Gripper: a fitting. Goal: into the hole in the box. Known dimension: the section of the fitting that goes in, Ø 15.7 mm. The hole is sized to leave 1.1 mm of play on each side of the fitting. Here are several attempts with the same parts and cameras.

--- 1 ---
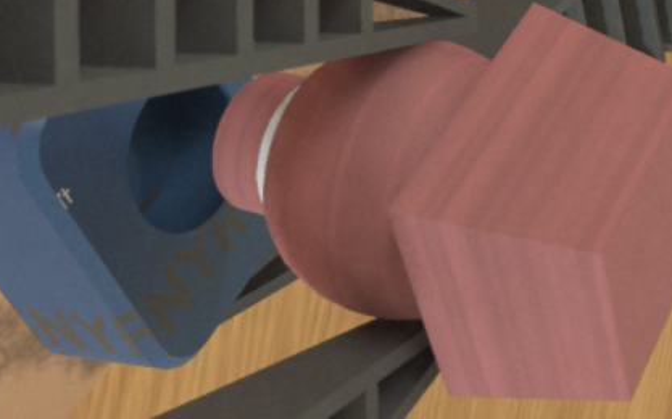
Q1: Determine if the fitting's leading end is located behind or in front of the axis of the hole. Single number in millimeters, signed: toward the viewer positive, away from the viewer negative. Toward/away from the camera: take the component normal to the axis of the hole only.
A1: -3.9

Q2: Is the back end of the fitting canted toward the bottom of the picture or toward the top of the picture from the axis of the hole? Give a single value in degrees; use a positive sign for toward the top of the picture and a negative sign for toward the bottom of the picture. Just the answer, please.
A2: -9

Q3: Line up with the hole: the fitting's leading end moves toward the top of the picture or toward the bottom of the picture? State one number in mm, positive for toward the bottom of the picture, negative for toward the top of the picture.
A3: +1.9

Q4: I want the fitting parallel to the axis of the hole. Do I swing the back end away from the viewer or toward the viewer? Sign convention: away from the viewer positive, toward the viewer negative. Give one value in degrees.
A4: -2

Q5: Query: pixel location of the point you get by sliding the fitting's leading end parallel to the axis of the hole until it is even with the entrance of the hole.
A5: (213, 136)

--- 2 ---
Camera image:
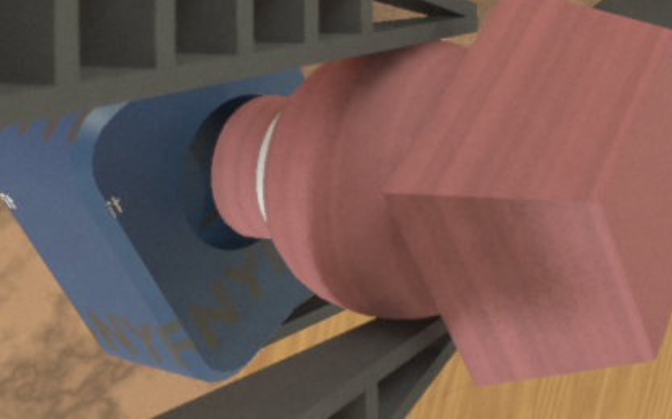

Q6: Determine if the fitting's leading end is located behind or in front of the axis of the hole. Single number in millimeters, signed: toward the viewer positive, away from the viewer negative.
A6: +1.7

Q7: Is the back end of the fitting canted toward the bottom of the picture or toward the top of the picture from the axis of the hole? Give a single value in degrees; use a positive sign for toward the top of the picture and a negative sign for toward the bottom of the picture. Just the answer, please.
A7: +4

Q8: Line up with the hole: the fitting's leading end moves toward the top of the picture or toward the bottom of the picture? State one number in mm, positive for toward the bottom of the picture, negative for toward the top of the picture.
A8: +0.9

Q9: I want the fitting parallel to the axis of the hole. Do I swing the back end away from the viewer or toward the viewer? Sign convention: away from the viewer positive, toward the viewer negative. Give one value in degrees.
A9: -7

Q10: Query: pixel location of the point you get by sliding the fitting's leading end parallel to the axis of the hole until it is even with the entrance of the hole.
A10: (234, 161)

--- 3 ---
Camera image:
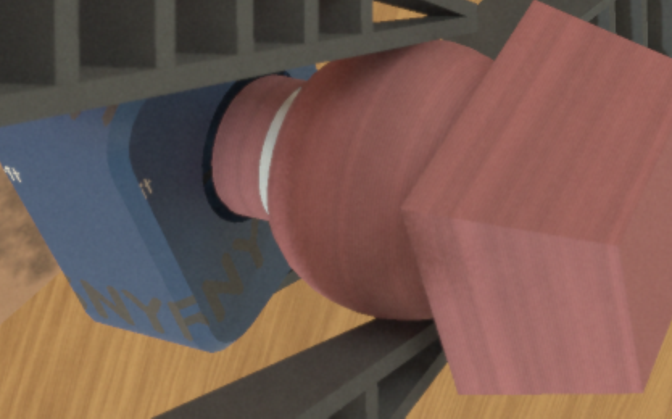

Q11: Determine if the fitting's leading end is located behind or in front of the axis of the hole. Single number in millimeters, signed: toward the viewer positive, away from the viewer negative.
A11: 0.0

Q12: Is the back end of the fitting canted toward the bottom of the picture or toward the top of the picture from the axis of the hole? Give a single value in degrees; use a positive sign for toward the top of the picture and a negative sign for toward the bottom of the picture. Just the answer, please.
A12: 0

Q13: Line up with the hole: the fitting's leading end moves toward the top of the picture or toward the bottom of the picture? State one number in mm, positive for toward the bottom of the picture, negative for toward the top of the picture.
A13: 0.0

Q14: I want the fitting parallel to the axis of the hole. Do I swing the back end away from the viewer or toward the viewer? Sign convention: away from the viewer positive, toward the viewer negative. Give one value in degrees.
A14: 0

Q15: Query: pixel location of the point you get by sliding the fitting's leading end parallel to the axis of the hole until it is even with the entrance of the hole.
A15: (255, 143)

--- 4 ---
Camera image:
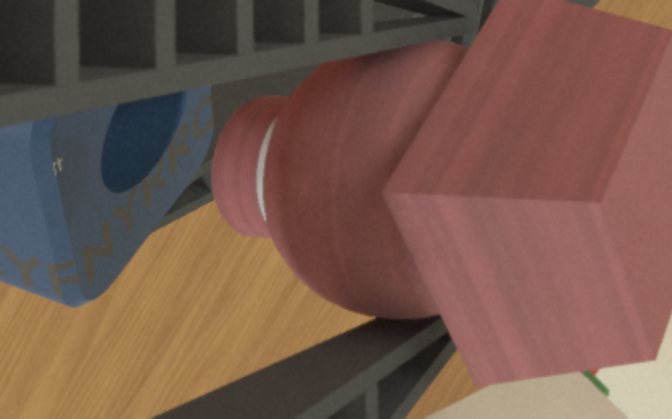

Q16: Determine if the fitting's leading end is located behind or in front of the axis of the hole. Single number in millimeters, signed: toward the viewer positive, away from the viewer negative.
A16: +6.3

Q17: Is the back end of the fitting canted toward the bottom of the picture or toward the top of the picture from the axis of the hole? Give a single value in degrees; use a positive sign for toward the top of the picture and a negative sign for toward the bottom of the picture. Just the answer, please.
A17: +12

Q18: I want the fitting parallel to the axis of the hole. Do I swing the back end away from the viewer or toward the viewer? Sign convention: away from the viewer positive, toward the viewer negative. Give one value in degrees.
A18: +20

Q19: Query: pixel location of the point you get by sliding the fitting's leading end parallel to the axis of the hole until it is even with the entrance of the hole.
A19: (122, 118)
